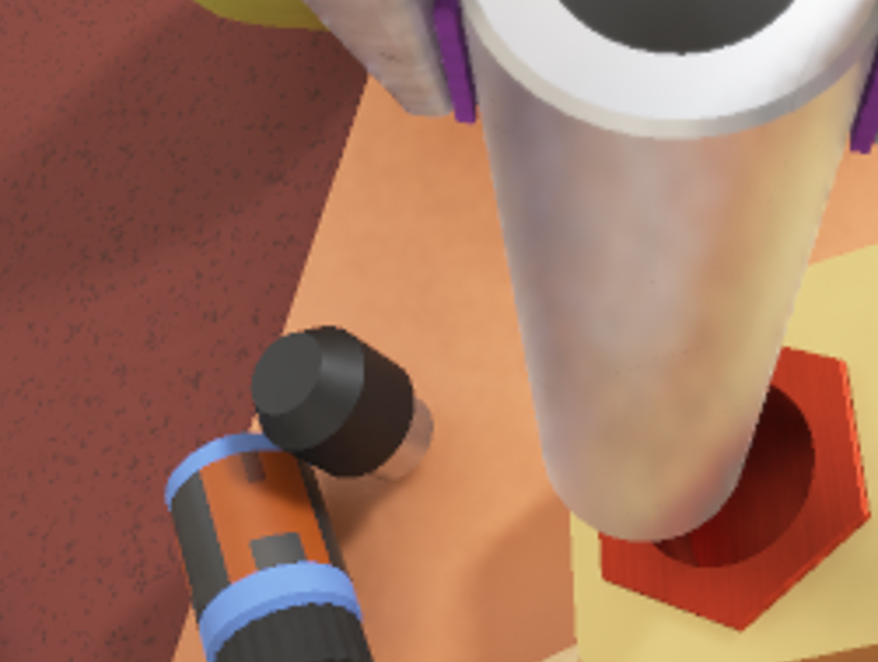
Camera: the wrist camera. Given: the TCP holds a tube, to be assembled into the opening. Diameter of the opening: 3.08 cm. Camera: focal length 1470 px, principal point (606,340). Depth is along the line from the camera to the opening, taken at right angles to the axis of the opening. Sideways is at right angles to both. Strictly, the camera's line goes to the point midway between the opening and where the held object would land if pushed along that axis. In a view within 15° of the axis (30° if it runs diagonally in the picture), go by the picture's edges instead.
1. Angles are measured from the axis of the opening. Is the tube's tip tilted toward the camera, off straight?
No.
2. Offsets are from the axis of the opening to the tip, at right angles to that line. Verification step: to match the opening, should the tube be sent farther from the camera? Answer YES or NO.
NO
